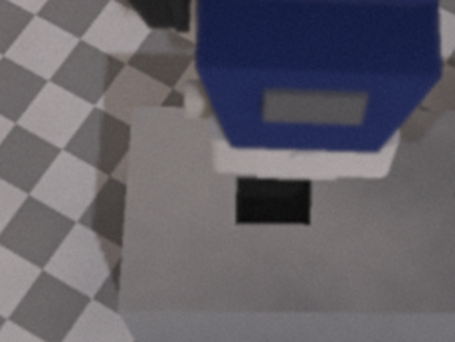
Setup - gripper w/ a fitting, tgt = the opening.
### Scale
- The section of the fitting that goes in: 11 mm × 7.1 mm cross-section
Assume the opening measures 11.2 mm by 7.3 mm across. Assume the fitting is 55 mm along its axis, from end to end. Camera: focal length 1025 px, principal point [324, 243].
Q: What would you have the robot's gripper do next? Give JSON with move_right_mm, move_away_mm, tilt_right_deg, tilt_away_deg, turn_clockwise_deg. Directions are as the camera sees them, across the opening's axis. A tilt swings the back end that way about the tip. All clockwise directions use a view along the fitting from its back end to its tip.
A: {"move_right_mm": -3.7, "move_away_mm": 2.4, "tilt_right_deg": -3, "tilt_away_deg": 0, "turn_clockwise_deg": 0}
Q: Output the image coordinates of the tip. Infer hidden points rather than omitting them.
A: [296, 157]
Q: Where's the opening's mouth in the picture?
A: [273, 200]
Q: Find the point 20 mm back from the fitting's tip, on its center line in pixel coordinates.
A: [305, 88]
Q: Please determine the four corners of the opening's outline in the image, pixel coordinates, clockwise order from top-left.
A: [239, 179], [308, 180], [308, 222], [237, 221]
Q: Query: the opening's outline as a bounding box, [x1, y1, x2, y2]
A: [237, 179, 308, 222]
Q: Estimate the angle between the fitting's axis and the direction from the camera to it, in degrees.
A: 25
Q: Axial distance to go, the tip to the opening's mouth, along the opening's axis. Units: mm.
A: 22 mm
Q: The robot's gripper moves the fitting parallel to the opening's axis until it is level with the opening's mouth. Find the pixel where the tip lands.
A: [296, 214]
